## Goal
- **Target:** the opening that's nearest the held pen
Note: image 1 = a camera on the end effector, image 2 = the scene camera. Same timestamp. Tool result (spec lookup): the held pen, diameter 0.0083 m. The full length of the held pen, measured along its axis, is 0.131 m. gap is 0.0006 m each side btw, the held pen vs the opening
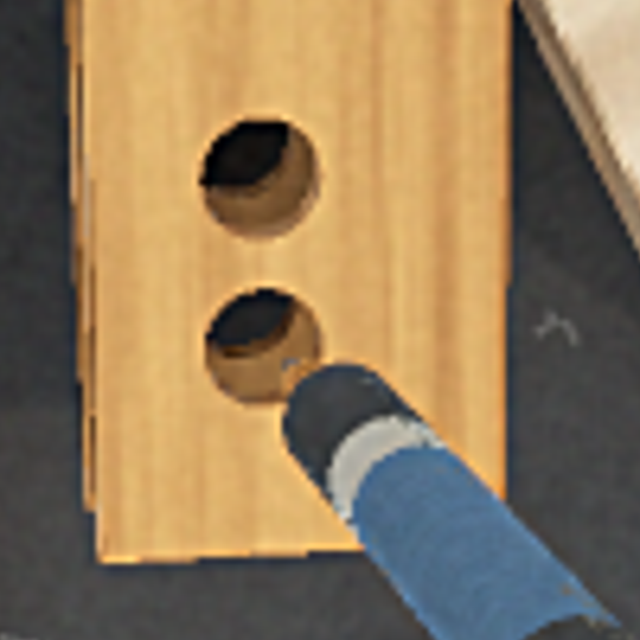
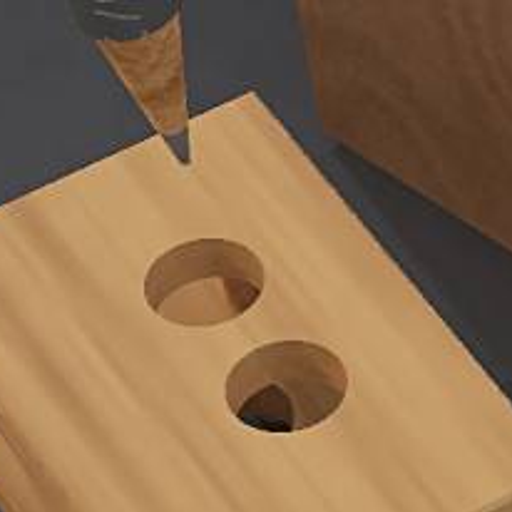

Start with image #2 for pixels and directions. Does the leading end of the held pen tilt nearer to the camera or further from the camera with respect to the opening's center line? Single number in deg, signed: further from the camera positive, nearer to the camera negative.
+1
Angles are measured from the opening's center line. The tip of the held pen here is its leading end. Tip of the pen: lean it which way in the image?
Left
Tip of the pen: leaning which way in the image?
Right
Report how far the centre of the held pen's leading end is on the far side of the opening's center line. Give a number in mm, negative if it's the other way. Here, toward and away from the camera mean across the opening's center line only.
-2.5
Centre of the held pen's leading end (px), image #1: [289, 362]
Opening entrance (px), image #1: [263, 348]
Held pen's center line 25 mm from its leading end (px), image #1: [364, 449]
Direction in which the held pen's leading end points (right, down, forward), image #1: [-0.13, -0.39, 0.91]
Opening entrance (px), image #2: [204, 282]
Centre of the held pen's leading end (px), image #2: [185, 161]
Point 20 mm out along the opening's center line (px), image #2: [162, 100]
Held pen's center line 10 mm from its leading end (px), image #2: [152, 70]
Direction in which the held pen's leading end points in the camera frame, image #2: [0.06, 0.56, 0.83]
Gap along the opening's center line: 15.8 mm
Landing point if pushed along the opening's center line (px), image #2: [217, 303]
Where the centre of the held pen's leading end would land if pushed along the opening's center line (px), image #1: [265, 315]
